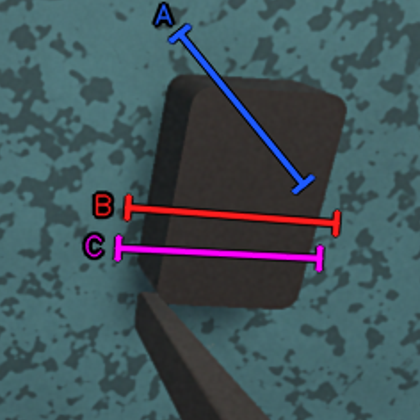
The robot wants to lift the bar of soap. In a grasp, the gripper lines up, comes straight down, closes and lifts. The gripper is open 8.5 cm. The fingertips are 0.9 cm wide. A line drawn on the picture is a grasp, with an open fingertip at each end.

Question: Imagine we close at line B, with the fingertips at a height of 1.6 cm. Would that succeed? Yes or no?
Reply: Yes
